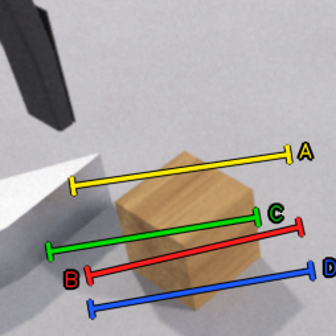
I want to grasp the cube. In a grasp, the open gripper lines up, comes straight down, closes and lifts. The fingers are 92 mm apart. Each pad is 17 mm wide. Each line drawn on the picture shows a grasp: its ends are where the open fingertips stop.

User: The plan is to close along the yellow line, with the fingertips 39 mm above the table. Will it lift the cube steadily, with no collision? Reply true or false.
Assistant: false
